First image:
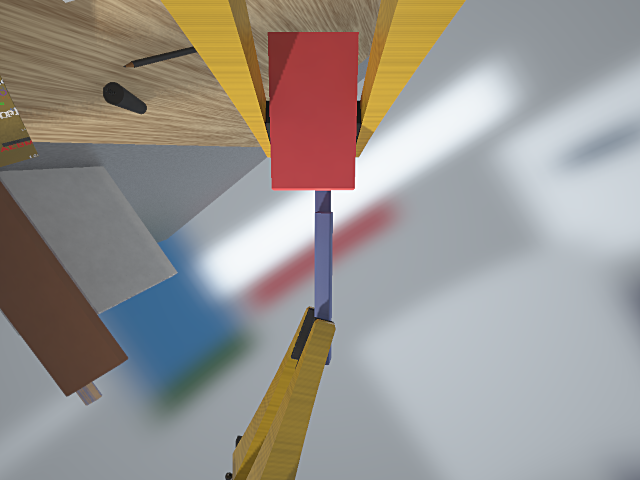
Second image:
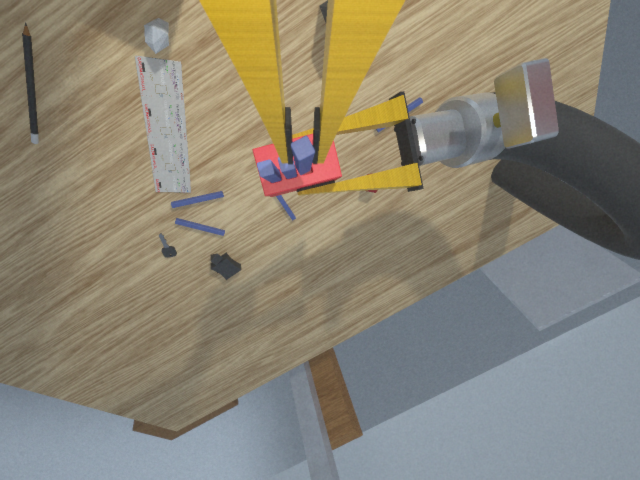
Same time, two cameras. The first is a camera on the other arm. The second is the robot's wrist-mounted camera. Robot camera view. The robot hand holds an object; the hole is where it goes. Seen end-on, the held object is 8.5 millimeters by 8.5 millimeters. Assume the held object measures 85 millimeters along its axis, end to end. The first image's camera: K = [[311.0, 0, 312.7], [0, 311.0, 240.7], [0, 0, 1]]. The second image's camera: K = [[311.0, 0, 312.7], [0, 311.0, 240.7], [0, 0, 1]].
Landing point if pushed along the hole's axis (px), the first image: (324, 189)
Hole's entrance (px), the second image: (306, 168)
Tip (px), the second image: (302, 167)
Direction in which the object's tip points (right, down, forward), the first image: [0.00, -0.98, -0.19]
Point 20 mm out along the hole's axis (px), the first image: (323, 228)
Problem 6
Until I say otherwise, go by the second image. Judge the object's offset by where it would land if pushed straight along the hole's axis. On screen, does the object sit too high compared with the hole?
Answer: No
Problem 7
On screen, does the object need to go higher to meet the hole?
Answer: Yes
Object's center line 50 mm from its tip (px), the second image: (302, 158)
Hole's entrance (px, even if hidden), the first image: (323, 189)
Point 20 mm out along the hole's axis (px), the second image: (306, 165)
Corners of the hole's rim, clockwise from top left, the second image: (299, 163), (310, 160), (313, 172), (301, 175)
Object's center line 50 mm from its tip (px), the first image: (323, 302)
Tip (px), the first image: (323, 212)
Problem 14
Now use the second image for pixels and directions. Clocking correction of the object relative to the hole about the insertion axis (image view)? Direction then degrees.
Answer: CW 13 deg
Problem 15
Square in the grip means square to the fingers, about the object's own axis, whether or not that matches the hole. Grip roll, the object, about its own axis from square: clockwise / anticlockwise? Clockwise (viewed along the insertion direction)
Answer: Anticlockwise
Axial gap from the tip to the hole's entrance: 11.7 mm
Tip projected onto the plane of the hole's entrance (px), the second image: (302, 169)
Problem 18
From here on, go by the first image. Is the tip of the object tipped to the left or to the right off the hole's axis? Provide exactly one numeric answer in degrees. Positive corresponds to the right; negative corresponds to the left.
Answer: 0
